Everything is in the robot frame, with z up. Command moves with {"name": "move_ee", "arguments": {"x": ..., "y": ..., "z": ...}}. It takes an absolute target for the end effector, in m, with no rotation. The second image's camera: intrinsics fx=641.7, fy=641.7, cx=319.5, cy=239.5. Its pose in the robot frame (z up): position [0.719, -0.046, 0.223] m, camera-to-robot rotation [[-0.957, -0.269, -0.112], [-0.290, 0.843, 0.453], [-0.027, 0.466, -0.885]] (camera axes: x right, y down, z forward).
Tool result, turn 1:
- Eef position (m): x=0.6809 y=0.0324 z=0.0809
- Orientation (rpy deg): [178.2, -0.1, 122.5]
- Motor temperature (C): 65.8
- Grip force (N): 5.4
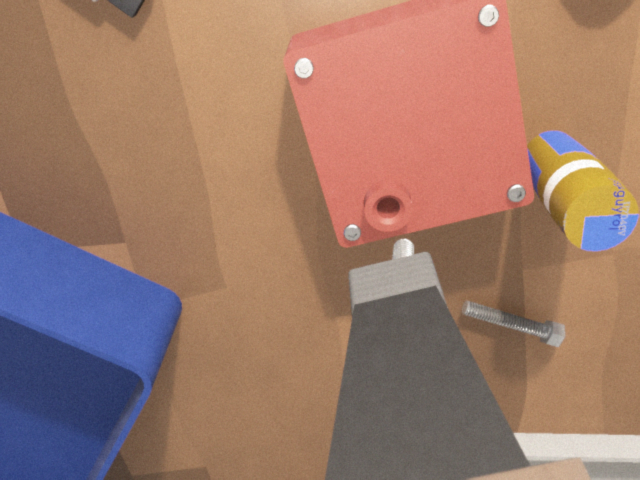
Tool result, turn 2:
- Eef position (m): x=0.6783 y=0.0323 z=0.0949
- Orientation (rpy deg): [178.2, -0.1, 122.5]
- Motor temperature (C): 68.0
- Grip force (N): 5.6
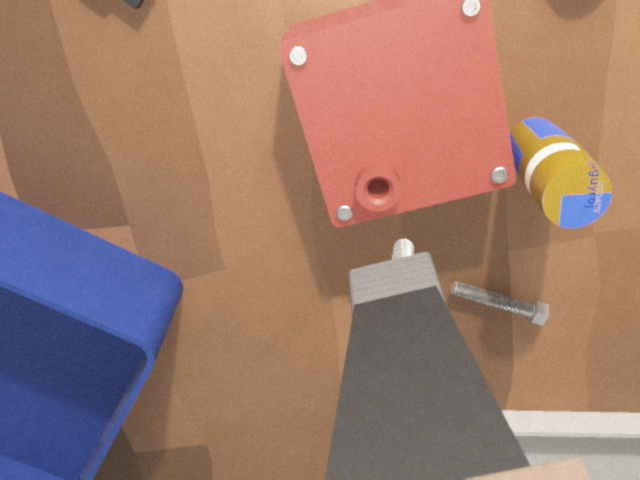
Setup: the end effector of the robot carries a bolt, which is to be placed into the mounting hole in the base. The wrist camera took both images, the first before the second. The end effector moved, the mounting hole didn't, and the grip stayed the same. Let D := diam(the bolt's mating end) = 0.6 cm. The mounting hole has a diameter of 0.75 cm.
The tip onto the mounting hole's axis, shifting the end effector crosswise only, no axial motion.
{"name": "move_ee", "arguments": {"x": 0.6839, "y": 0.0323, "z": 0.0949}}

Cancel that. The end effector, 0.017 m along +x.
{"name": "move_ee", "arguments": {"x": 0.6953, "y": 0.0323, "z": 0.0949}}
